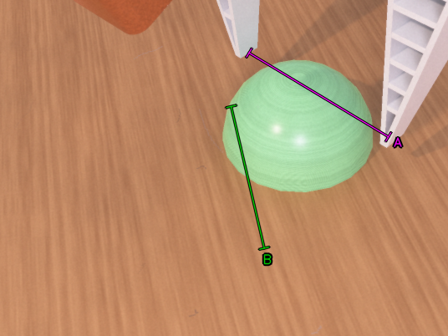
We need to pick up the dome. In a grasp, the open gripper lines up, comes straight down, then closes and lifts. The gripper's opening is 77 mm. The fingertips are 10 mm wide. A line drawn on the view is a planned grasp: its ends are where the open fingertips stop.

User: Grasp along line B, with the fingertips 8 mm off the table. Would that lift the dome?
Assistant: No.
